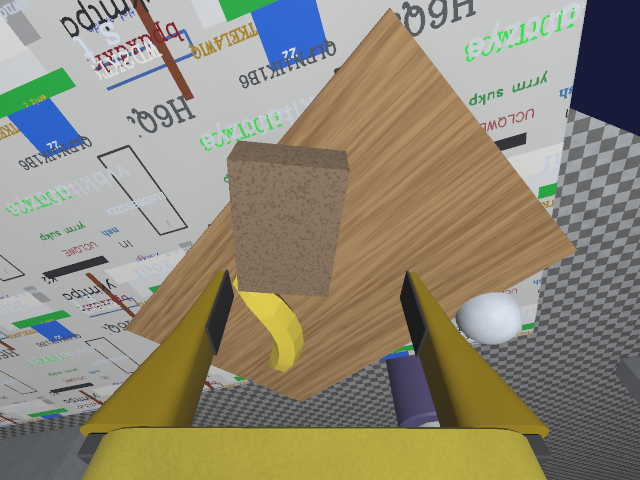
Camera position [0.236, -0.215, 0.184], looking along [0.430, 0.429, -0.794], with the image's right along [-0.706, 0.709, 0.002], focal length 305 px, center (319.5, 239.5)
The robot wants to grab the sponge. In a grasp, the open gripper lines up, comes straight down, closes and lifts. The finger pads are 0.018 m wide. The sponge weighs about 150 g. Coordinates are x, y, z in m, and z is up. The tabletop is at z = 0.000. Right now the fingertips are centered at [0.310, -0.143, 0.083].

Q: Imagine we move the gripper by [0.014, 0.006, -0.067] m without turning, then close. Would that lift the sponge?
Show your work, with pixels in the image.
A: Open fingertips: [250, 226] and [369, 227]
Their height above the table: 0.016 m
Way in: a finger hits the sponge at [247, 247].
Answer: No.

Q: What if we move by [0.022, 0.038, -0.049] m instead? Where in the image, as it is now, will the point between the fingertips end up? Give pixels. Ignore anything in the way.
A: [334, 276]

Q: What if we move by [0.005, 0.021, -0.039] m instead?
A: [335, 259]
